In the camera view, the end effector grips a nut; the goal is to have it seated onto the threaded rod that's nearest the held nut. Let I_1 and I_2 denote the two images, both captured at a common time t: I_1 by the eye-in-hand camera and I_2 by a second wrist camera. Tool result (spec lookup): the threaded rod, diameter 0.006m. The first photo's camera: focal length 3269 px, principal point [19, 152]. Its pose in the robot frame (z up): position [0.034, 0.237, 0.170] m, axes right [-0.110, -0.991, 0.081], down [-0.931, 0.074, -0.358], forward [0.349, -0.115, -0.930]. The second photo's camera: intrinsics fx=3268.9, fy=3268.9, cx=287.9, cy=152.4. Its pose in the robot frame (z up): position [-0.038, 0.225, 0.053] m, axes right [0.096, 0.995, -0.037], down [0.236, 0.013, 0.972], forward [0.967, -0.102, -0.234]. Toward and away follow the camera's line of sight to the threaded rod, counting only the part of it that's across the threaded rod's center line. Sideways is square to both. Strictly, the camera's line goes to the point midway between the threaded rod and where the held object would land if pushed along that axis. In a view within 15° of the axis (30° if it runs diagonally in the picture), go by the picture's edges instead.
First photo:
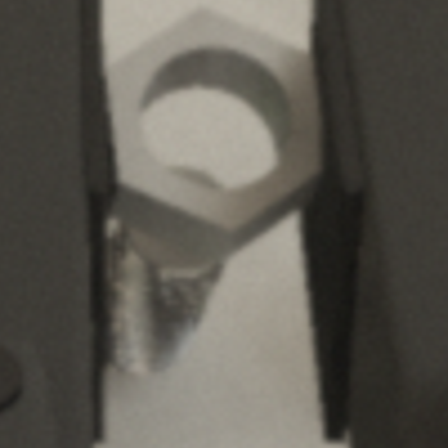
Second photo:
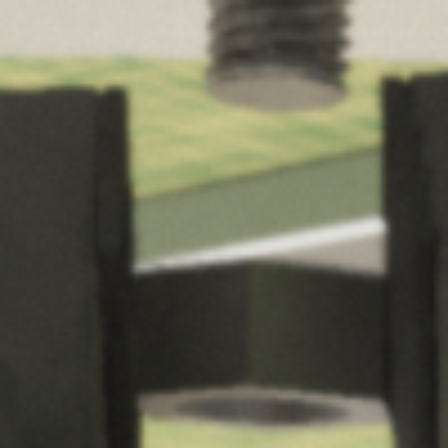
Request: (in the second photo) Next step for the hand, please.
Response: It's lined up and straight, so push it straight on.

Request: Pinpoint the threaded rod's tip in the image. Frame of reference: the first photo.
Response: [180, 218]

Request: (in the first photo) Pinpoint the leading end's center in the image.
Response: [201, 156]

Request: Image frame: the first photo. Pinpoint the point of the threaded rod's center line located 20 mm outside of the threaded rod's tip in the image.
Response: [238, 62]

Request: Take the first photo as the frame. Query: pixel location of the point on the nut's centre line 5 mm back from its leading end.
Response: [216, 117]

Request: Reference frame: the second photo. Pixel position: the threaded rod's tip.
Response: [276, 95]

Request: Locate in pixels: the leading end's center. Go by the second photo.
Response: [267, 281]

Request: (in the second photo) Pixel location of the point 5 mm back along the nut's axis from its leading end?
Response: [262, 408]

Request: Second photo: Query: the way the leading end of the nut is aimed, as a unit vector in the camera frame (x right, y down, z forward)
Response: [0.03, -0.97, 0.23]

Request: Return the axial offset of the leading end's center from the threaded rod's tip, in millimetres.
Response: 7

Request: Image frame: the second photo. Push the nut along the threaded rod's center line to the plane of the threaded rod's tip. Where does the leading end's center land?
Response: [274, 98]

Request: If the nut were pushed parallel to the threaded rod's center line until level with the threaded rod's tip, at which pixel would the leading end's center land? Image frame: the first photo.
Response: [181, 210]
